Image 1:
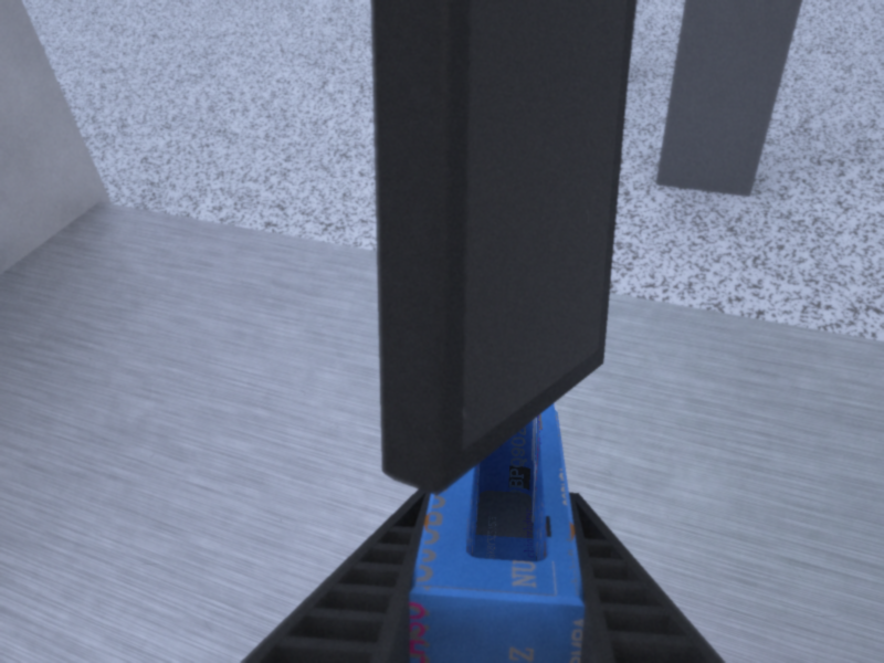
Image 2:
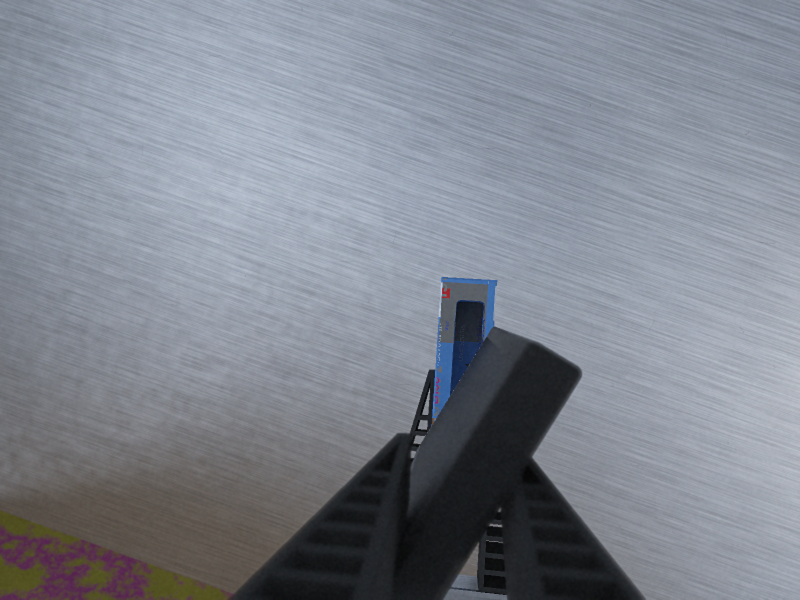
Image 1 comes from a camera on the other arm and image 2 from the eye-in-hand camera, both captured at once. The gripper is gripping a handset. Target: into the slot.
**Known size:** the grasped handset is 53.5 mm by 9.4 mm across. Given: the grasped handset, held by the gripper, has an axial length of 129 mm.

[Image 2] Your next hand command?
Roll the handset 28° counterclockwise, as seen from its back end. Shift the handset 6.8 mm toward the top of the picture. Then guide it straight in.
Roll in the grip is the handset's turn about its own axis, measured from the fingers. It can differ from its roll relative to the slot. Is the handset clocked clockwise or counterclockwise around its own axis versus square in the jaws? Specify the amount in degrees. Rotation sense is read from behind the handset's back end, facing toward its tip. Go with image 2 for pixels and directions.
28° clockwise
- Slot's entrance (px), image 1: [508, 457]
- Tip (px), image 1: [511, 415]
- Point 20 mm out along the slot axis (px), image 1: [512, 343]
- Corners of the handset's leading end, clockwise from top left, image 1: [393, 480], [560, 362], [594, 369], [437, 495]
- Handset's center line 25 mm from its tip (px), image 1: [518, 252]
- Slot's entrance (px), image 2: [466, 373]
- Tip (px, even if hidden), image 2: [465, 396]
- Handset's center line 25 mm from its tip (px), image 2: [465, 406]
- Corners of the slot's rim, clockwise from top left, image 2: [456, 299], [485, 301], [476, 448], [446, 446]
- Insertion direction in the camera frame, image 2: [0.11, 0.02, 0.99]
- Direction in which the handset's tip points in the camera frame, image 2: [0.11, 0.02, 0.99]
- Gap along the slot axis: 10.9 mm
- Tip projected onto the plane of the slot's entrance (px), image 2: [465, 392]
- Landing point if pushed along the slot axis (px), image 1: [509, 478]
